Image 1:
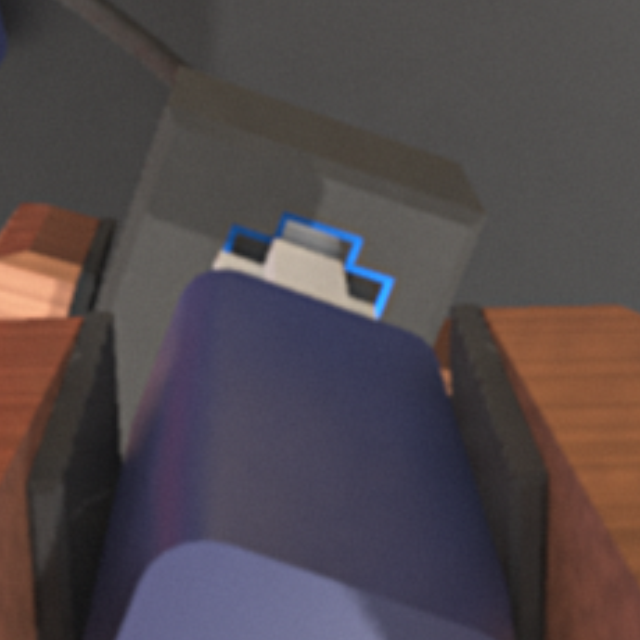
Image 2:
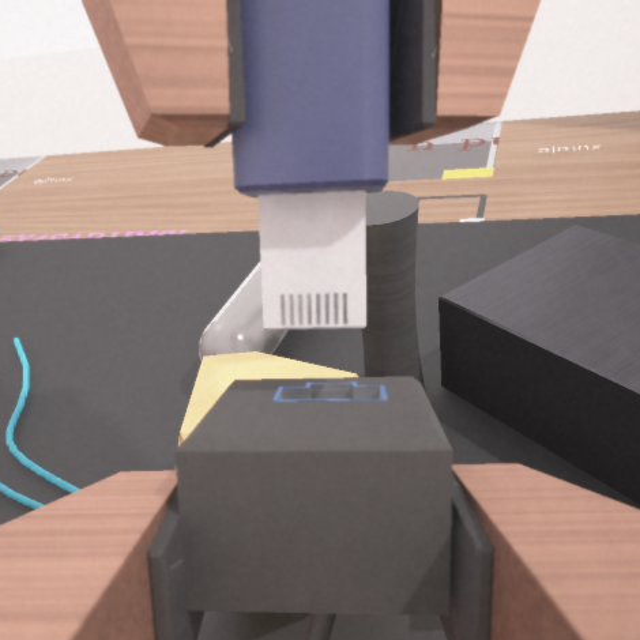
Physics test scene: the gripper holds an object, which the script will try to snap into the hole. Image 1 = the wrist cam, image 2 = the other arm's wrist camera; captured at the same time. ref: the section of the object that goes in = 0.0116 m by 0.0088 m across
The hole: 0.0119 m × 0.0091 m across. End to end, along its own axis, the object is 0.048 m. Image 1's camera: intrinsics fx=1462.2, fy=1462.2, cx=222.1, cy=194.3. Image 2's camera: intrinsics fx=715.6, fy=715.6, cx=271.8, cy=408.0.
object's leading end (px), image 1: (280, 318)
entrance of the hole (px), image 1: (295, 298)
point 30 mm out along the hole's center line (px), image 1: (305, 472)
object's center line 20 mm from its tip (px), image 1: (283, 437)
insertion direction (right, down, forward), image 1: [0.03, -0.26, 0.97]
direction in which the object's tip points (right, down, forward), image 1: [0.03, -0.26, 0.97]
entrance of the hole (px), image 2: (330, 393)
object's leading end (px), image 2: (316, 325)
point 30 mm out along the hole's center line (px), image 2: (325, 124)
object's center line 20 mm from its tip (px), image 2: (312, 145)
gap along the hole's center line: 8 mm
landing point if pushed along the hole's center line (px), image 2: (317, 392)
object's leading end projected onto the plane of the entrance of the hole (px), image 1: (280, 283)

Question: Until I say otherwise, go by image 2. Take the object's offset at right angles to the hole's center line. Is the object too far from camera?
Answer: Yes

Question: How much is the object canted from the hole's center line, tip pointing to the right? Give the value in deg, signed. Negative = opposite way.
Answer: 0

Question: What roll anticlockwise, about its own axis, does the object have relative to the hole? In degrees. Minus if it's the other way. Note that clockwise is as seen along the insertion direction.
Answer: -1

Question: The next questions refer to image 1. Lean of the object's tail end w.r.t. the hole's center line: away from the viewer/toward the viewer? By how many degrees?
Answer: 0 deg
